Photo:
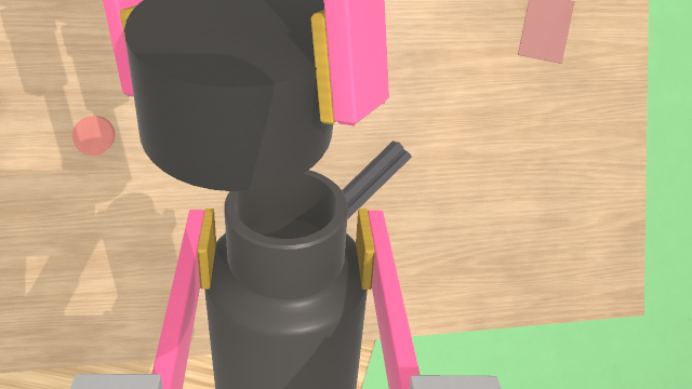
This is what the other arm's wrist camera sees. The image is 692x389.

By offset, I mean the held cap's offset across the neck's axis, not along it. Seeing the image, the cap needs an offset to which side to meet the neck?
The right
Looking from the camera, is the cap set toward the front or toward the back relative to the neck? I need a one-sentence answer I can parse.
It is set toward the front.
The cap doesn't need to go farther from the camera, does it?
Yes, it does.
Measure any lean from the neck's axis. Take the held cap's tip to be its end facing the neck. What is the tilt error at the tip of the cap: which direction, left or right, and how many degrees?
Left, 2°
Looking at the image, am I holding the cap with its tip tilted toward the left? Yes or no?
Yes
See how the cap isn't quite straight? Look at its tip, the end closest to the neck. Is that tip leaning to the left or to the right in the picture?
Left
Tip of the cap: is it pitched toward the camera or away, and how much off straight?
Away, 5°
